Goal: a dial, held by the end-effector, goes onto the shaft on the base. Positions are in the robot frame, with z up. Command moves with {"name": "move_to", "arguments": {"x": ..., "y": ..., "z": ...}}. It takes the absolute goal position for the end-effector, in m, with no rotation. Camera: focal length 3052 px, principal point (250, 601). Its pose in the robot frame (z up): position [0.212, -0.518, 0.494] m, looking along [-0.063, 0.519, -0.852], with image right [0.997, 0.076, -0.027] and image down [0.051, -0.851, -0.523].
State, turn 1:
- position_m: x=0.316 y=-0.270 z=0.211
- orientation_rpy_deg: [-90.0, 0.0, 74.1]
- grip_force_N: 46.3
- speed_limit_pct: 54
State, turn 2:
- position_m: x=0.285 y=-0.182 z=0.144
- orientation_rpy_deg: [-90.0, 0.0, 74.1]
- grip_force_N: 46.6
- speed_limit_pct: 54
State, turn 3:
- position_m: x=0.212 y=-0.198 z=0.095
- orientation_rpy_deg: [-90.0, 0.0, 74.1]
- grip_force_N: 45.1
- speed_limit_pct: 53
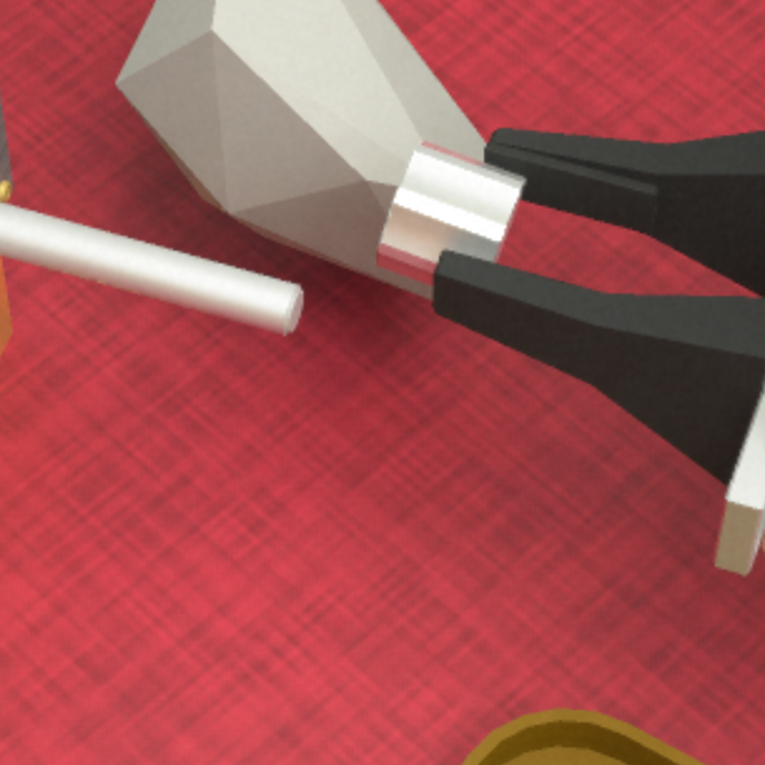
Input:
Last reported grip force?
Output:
45.1 N

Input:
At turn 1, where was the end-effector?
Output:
x=0.316 y=-0.270 z=0.211
